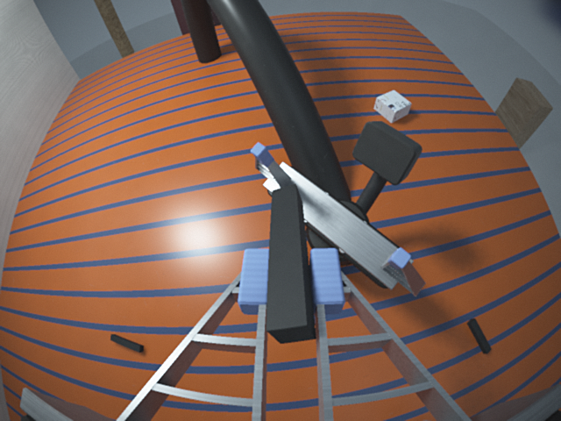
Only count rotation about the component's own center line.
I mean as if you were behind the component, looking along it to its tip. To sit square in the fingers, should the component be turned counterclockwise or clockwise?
clockwise

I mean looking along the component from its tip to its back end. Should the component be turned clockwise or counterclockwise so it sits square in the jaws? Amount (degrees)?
17° counterclockwise

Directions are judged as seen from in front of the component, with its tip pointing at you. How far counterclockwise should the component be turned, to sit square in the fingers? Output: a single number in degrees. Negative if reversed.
17

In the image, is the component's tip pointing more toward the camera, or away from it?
away

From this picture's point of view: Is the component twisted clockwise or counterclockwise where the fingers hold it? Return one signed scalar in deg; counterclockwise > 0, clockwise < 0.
17
